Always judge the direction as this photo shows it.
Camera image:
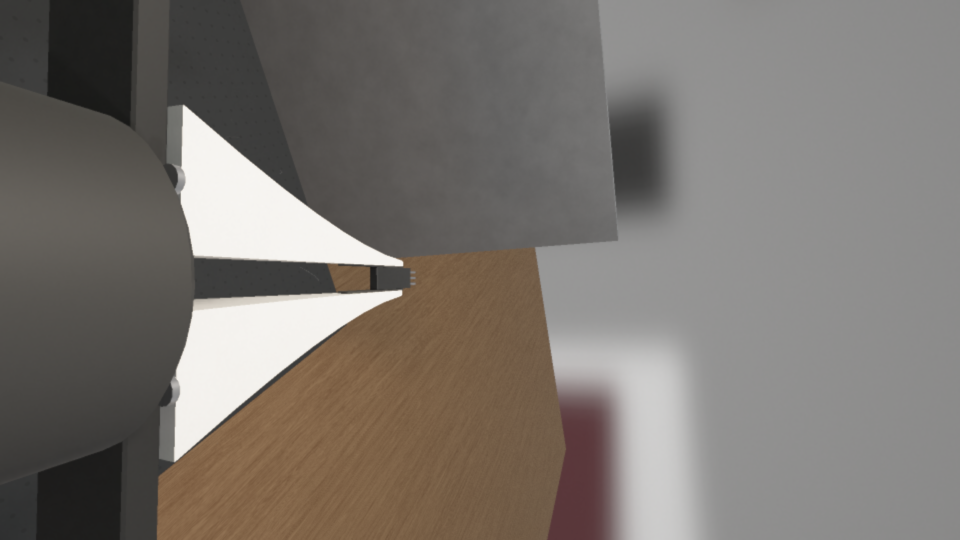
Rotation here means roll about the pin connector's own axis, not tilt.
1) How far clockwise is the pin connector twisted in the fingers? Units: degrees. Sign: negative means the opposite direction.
-2.2

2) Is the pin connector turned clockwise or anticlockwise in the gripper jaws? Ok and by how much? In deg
Anticlockwise, 2.2 degrees

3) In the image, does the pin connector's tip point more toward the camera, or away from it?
Away
